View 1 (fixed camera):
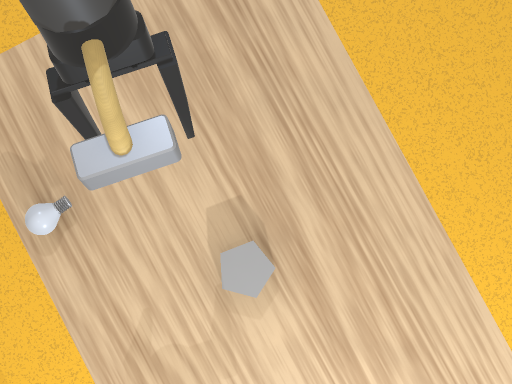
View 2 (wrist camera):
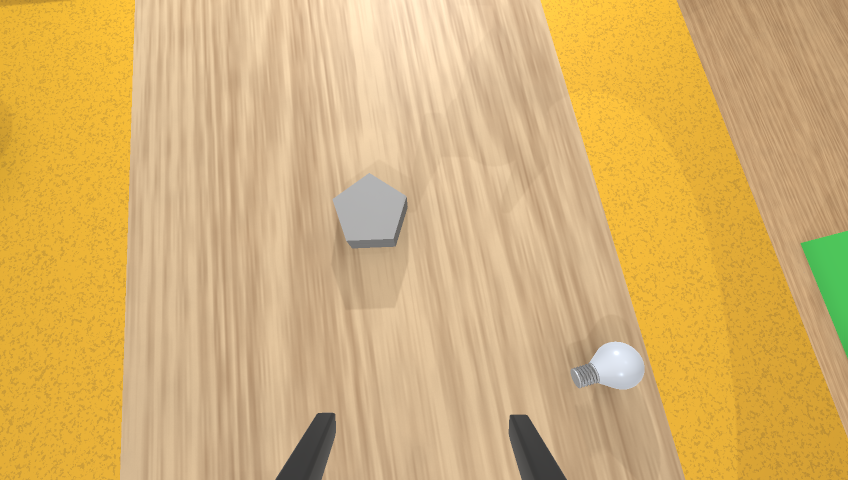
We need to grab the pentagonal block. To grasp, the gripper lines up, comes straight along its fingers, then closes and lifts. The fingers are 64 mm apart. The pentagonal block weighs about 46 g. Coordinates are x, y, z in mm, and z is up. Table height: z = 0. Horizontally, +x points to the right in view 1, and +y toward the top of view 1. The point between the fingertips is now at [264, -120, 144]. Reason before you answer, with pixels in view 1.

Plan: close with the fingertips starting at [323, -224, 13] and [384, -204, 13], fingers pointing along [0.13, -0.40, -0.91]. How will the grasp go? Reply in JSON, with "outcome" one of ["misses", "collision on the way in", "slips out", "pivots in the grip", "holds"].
Open fingertips: [226, 266] and [287, 246]
Their height above the table: 13 mm
Way in: a finger hits the pentagonal block at [222, 257].
Answer: {"outcome": "collision on the way in"}
